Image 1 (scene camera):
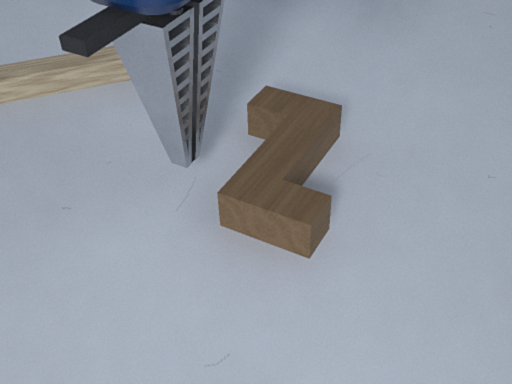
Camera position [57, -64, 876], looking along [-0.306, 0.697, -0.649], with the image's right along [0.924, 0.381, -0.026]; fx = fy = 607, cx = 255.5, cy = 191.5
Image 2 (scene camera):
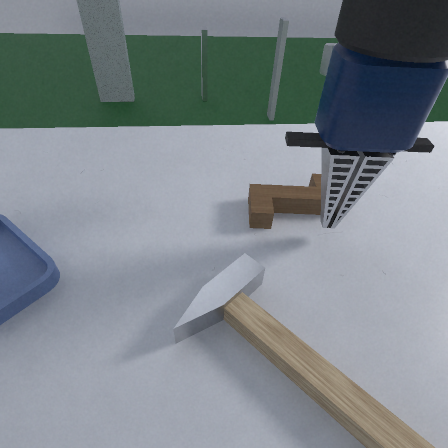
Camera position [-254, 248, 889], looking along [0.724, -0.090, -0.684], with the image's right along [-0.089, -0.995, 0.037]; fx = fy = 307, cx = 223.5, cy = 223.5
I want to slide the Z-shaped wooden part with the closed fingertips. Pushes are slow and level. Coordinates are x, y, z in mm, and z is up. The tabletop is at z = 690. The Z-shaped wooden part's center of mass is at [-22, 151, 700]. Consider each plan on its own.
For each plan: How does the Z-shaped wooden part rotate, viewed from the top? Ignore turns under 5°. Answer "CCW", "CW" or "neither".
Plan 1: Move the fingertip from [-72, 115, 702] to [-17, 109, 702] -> CCW
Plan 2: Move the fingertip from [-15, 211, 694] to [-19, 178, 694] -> neither
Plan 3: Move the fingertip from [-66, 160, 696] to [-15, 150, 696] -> neither
